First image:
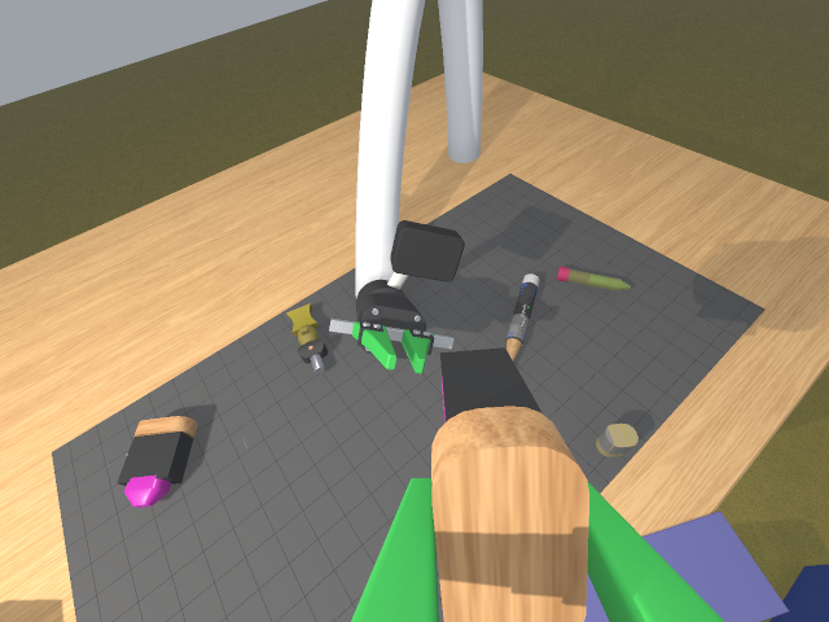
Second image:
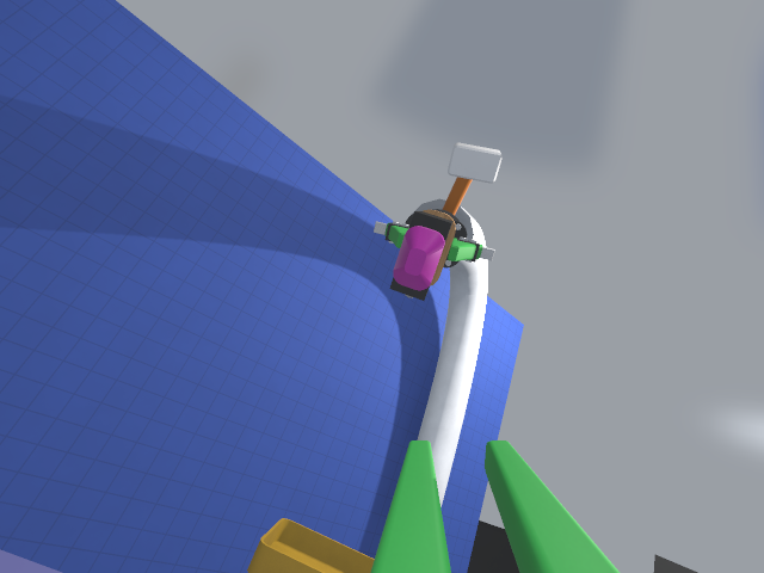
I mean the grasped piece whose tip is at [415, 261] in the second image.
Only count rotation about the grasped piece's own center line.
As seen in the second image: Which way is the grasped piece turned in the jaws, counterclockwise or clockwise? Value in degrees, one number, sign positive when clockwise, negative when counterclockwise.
5
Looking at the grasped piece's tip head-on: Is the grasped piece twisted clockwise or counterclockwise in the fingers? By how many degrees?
5° clockwise
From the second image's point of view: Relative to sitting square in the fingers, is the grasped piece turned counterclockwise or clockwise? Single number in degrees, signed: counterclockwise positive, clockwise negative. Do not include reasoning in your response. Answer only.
-5
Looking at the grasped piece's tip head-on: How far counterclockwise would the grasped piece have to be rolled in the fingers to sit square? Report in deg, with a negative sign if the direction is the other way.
5
